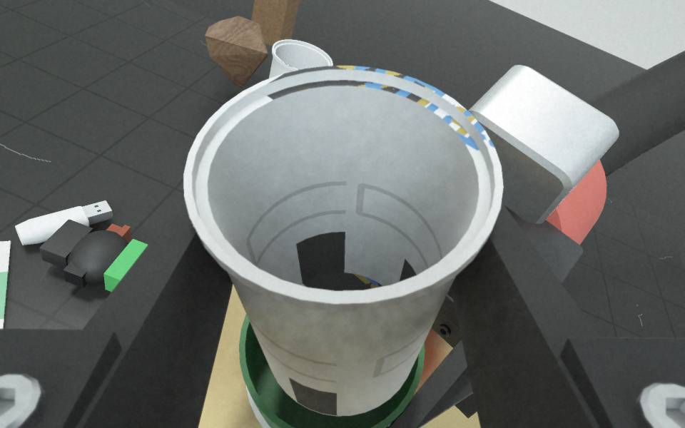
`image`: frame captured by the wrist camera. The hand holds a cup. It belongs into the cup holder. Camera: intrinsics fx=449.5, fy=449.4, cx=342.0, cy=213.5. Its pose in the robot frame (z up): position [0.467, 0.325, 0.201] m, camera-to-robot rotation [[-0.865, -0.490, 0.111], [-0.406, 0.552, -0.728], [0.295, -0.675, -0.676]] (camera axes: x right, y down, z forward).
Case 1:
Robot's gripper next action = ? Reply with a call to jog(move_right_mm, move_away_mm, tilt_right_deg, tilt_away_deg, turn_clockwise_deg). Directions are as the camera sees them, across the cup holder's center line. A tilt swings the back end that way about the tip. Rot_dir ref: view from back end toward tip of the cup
jog(-1.7, -0.7, 4, -4, 0)
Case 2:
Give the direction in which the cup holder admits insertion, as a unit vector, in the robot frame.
[-0.10, -0.30, -0.95]
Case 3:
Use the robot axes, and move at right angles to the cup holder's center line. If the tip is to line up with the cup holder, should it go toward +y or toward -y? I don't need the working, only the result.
+y
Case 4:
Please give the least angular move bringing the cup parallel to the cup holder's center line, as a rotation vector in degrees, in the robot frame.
[-2, -5, 2]
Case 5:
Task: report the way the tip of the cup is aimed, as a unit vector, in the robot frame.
[-0.20, -0.25, -0.95]
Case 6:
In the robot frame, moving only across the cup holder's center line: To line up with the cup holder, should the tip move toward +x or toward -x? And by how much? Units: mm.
1.4 mm +x
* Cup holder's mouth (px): (333, 340)
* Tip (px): (341, 336)
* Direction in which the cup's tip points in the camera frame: [-0.01, 0.60, 0.80]
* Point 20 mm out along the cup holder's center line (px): (338, 312)
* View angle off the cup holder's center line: 16 degrees
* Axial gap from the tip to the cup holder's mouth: 2.2 mm
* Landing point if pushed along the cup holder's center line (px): (340, 339)
